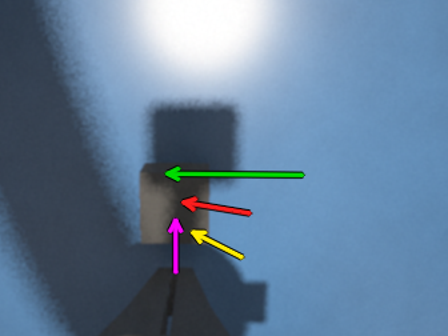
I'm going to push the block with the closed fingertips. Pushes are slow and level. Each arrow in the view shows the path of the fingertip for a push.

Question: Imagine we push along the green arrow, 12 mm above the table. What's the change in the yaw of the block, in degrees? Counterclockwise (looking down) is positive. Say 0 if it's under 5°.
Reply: 51
